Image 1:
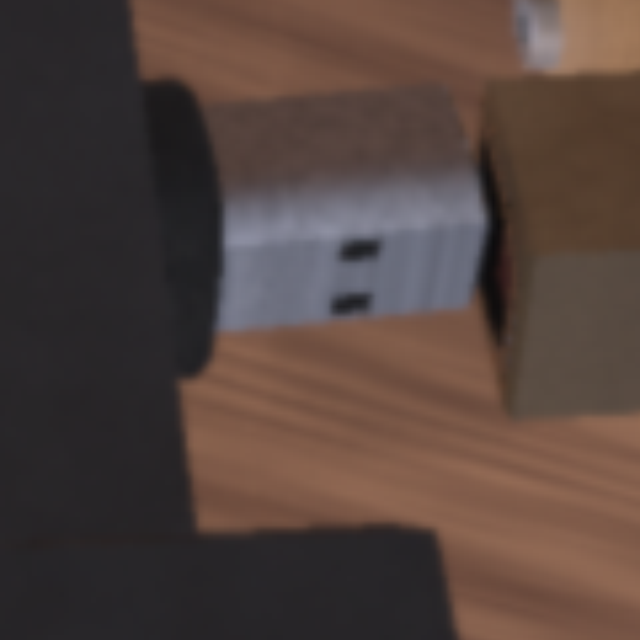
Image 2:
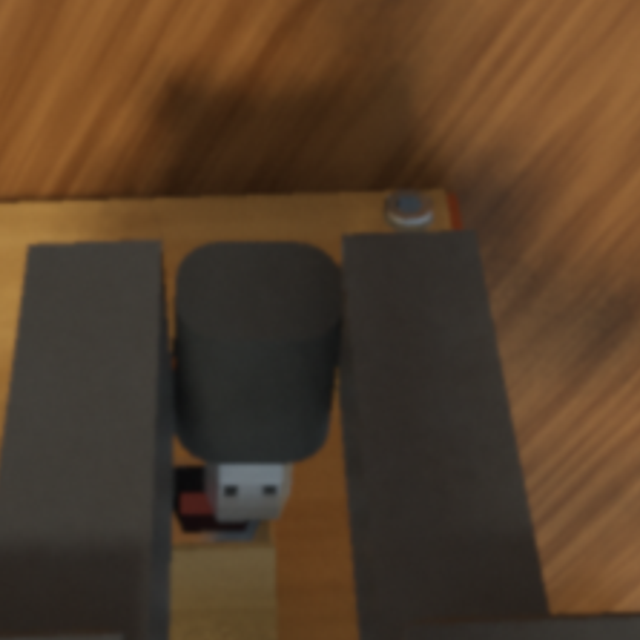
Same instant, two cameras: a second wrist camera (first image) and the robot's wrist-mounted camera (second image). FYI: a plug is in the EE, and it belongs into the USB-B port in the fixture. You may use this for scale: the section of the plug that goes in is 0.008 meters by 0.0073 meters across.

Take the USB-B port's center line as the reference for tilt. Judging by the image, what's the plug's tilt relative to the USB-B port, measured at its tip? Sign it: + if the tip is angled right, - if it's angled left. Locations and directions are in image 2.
-3°

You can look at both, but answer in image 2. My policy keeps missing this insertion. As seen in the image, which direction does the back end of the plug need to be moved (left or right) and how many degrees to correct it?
Left, 3 degrees

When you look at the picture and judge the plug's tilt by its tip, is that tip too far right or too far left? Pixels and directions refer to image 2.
The tip is too far left.

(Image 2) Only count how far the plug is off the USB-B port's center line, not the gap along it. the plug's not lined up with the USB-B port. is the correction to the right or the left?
to the left

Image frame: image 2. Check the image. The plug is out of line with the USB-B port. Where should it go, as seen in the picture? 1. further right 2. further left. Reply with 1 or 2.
2

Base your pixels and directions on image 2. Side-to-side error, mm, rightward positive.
3.2 mm

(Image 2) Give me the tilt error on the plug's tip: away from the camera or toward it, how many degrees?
Away from the camera, 6°

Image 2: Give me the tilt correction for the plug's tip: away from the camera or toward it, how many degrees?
Toward the camera, 6°
